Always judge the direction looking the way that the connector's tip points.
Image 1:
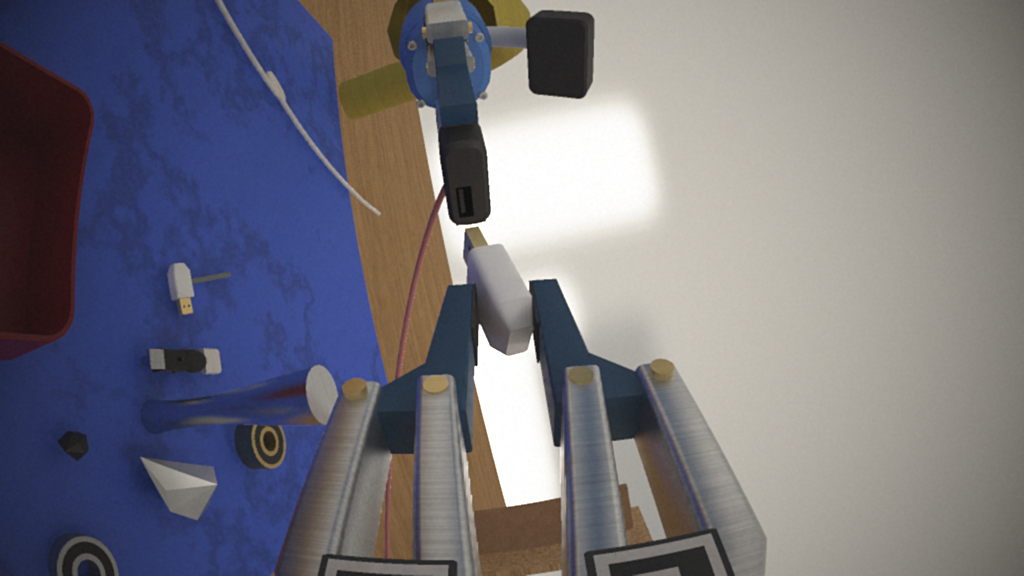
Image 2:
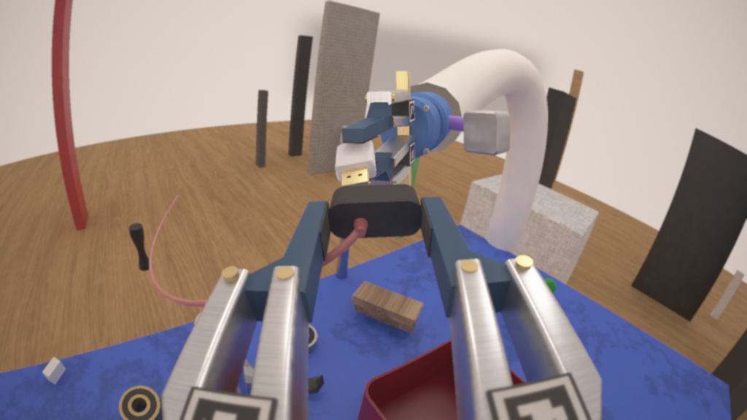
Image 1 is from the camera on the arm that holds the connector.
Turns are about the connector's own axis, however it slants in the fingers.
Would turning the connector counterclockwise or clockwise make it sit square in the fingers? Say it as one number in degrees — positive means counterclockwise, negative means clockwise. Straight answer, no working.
9
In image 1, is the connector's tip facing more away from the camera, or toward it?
Away
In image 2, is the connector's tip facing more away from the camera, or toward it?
Toward
